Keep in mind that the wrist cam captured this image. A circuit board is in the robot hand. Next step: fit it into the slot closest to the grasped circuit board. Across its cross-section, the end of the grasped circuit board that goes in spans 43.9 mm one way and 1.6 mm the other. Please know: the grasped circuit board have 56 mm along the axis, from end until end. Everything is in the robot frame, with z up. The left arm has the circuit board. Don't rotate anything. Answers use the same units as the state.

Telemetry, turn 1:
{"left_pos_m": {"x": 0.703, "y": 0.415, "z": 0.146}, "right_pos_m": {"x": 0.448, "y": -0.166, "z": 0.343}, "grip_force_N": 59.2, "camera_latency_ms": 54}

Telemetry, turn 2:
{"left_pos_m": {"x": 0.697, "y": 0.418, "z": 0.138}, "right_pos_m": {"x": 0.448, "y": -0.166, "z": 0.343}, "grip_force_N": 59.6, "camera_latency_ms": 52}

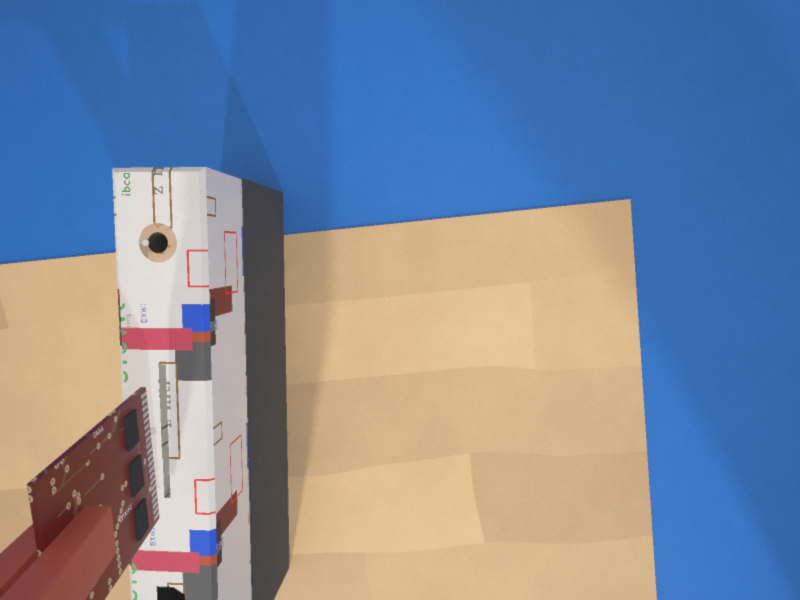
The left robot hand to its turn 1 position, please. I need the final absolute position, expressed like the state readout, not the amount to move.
{"x": 0.703, "y": 0.415, "z": 0.146}

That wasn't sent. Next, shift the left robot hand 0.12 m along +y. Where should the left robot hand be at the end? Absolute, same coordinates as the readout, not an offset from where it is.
{"x": 0.697, "y": 0.538, "z": 0.138}

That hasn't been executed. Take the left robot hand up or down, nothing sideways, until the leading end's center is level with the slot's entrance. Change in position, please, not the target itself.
{"x": 0.000, "y": 0.000, "z": -0.010}
